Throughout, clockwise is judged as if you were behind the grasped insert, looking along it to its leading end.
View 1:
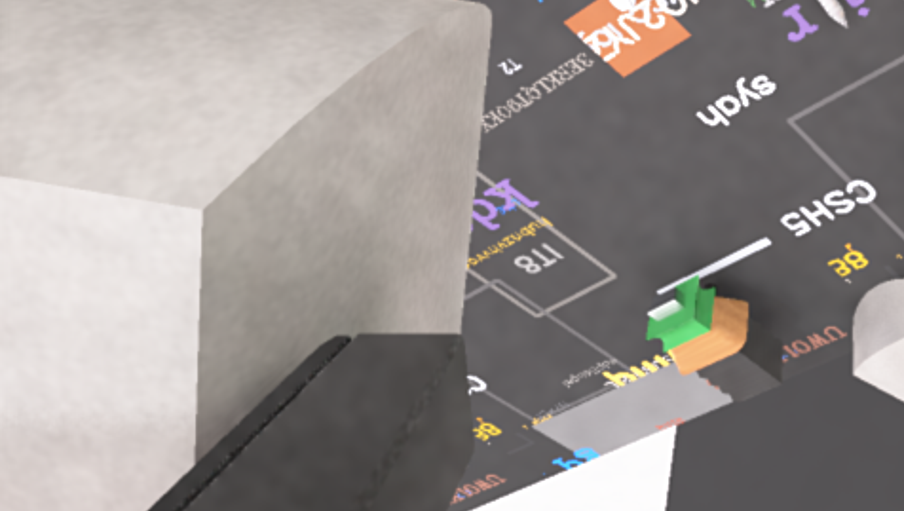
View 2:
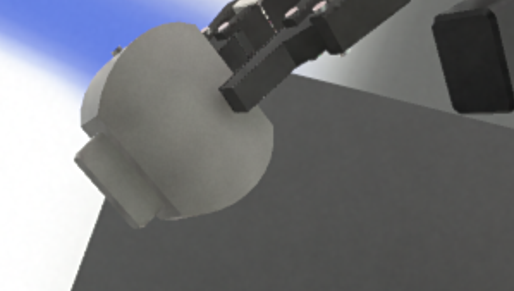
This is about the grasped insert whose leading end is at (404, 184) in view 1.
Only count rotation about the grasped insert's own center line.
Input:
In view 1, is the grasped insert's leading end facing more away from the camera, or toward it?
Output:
away
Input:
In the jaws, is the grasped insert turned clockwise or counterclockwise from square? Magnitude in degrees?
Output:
clockwise, 10.5 deg
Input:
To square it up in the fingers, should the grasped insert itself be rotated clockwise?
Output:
no
